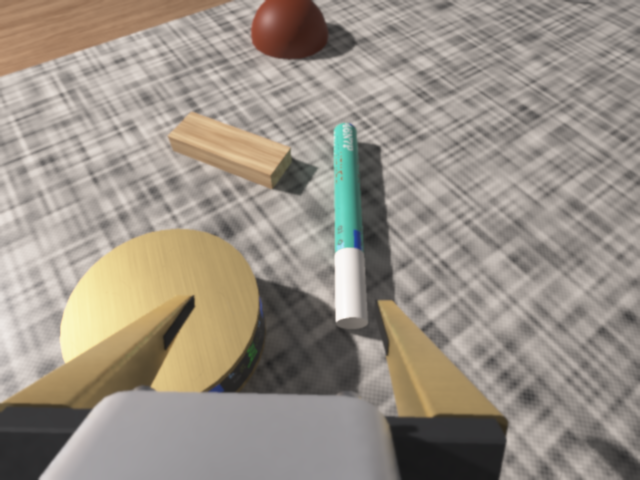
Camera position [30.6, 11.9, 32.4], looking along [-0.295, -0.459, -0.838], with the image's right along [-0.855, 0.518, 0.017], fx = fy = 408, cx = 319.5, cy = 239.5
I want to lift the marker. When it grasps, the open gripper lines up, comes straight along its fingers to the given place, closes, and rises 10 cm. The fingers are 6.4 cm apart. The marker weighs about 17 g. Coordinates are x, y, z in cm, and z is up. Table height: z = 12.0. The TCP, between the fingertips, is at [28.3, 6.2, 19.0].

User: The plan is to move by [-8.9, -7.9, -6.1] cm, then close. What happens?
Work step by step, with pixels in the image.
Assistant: Open fingertips: [303, 176] and [404, 179]
Their height above the table: 0.9 cm
Way in: clear.
The fingers overlap it by 1.4 cm from their tips.
Width at the pads: 1.5 cm
Once gripped, the pads press on it about 5° from head-on.
Weight: about 17 g
Center of mass: [348, 213]
The pads can hold that.
Answer: It's held firmly, and lifts cleanly.
